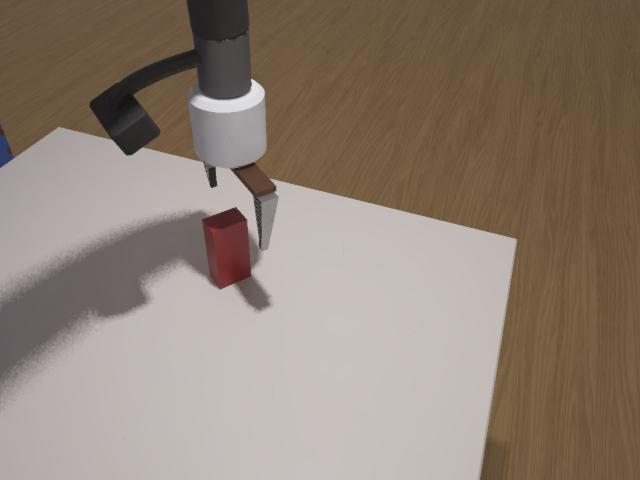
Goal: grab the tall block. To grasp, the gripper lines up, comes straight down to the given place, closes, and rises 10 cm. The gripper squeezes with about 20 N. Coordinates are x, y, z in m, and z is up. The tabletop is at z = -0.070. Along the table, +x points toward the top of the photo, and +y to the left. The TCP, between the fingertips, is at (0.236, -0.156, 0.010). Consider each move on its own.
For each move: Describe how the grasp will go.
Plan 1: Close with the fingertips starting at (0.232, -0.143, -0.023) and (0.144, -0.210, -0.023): A finger hits the tall block on the way in.
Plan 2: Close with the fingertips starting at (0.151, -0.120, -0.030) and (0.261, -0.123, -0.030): A finger catches its edge, and pushes it aside.
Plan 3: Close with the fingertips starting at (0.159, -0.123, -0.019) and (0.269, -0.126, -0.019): A finger catches its edge, and pushes it aside.
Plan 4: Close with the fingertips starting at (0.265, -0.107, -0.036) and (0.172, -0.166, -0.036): It's held firmly, and lifts cleanly.
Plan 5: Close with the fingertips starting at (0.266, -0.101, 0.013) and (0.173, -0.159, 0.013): The fingers miss it, and close on air.
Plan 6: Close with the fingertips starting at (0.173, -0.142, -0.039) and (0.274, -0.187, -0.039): It slips out of the fingers as they lift.
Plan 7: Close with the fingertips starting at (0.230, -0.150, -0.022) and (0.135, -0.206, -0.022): A finger hits the tall block on the way in.
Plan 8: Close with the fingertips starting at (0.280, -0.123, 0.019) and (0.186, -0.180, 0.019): The fingers miss it, and close on air.
